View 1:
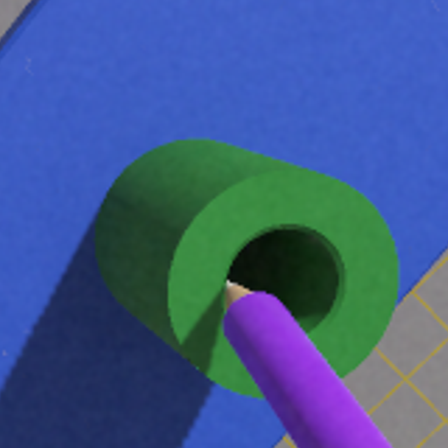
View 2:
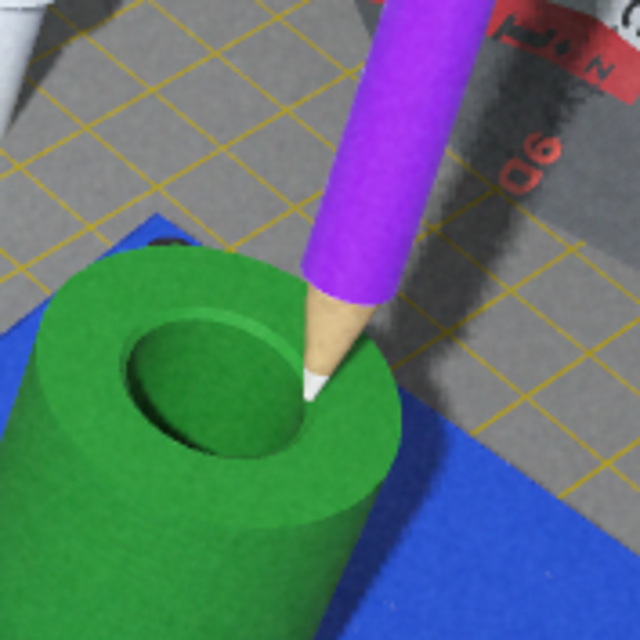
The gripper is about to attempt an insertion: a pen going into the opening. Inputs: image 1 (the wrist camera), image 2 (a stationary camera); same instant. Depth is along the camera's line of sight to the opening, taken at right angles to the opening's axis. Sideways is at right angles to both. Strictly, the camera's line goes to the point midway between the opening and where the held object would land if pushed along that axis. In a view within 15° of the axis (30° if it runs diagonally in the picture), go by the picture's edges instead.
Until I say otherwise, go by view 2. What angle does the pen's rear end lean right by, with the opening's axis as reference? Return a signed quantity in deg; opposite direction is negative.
-3
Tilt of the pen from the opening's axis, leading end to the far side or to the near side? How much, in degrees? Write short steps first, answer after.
Leading end at [308, 397]
20 mm back along its center line: [381, 178]
If it were straight, that would be at [385, 214]
The difference has a component of 36.5 px to the far side
At about 9.49 px/mm, that's 36.5 / 9.49 = 3.8 mm
Its rear end leans asin(3.8 / 20) = 11° that way, so its leading end points to the near side
=> near side, 11°
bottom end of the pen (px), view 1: [228, 284]
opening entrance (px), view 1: [283, 286]
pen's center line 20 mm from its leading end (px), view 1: [276, 353]
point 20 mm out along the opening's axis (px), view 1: [343, 319]
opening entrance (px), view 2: [218, 381]
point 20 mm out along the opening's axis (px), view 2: [290, 198]
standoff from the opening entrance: 0.2 mm
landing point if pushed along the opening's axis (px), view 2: [307, 399]
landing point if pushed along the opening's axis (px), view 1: [227, 284]
